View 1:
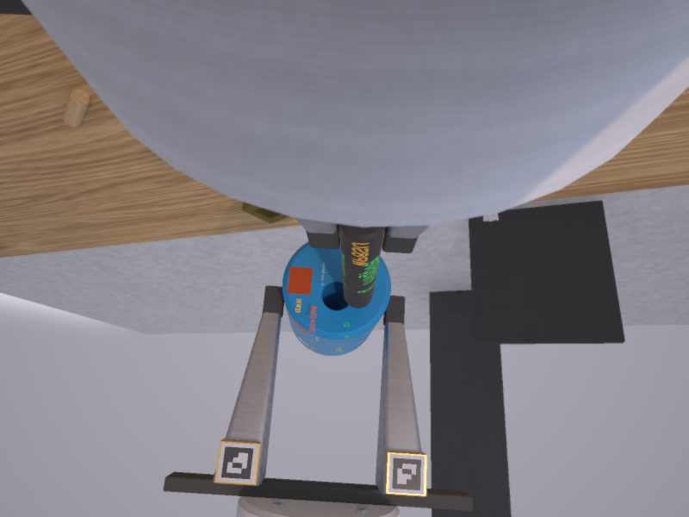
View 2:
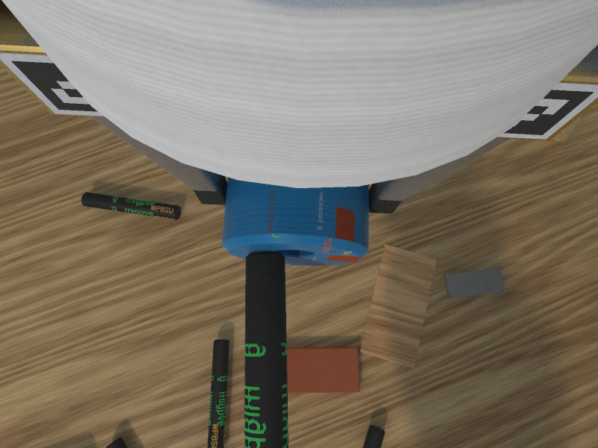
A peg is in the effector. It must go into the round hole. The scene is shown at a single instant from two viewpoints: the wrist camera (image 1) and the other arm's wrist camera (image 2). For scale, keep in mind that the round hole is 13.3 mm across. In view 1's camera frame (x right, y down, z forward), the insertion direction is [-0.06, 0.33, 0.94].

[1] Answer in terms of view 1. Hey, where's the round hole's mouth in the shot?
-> [336, 295]

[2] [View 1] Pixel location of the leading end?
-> [358, 294]

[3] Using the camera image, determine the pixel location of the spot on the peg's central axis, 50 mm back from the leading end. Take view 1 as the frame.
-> [360, 259]

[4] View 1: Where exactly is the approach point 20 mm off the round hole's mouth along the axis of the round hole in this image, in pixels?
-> [338, 283]

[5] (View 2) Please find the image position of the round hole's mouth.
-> [294, 253]

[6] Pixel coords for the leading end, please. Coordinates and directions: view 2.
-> [265, 254]

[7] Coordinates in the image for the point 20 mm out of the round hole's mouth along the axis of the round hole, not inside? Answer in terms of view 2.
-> [291, 315]

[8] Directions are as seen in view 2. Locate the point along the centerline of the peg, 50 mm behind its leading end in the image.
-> [266, 418]

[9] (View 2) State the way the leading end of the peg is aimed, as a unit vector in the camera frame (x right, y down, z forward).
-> [-0.03, -0.97, 0.25]

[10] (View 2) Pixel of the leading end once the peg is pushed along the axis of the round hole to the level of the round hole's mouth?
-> [265, 252]

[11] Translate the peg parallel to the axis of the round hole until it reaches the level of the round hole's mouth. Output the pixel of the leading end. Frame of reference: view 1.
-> [358, 294]

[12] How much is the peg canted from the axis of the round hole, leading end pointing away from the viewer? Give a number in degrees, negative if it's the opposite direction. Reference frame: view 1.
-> 1.7

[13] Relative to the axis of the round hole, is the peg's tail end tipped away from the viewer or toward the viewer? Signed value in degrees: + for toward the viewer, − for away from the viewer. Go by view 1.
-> 1.7

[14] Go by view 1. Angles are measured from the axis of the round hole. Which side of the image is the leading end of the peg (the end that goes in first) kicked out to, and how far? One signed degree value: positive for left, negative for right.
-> -4.0°

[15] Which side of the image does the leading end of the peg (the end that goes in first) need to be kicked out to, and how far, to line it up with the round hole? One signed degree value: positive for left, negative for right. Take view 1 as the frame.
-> 4.0°

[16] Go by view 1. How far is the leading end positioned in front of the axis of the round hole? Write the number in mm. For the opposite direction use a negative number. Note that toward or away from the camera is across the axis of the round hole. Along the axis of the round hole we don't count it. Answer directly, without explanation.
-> -2.9

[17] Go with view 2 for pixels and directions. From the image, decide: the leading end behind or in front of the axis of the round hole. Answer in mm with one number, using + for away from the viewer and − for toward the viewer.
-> 1.4

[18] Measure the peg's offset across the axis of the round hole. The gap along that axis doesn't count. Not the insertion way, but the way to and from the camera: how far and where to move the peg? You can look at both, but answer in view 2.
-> 1.4 mm closer to the camera
